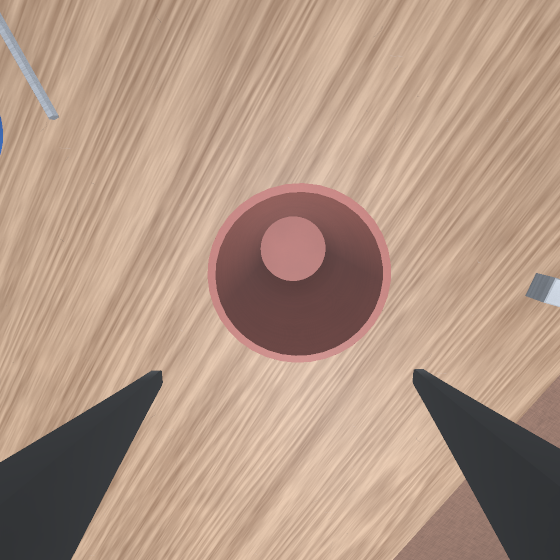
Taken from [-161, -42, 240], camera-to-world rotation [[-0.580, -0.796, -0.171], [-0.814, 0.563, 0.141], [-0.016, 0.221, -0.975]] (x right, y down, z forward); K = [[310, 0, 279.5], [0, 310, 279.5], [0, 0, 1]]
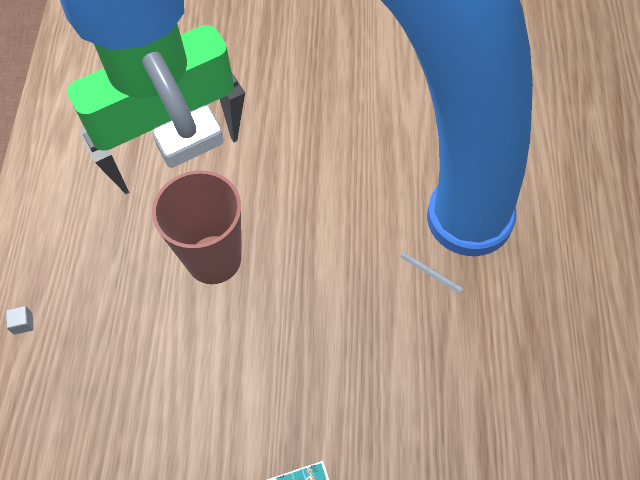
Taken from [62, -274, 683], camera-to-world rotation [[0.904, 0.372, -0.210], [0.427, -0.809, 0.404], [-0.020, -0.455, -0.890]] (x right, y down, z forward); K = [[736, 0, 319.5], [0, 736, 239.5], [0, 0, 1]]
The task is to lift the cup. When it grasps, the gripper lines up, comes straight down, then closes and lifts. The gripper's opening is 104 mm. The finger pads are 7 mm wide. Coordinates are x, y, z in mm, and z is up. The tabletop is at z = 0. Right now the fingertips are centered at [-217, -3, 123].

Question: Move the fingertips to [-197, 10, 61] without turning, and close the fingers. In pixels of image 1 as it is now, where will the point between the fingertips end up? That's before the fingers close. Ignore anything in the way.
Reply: [249, 309]

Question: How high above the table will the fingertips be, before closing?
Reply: 61 mm

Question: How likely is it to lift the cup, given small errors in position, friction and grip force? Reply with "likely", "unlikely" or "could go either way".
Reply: unlikely

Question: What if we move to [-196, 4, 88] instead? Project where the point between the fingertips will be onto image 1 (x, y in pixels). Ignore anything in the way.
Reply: [251, 318]

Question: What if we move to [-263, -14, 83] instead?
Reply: [349, 389]
